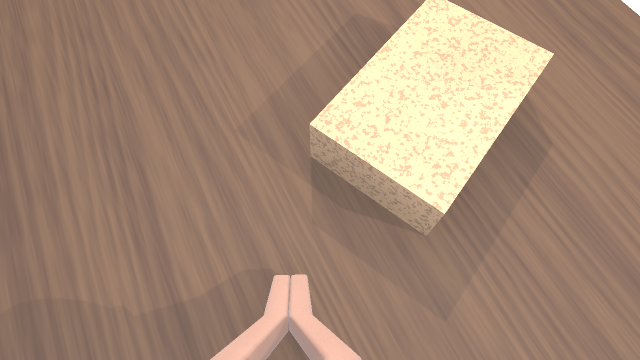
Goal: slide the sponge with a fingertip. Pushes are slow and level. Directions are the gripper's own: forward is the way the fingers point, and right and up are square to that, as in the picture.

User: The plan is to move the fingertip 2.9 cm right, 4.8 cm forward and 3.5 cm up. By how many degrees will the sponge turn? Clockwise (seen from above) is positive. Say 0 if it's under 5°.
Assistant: 7
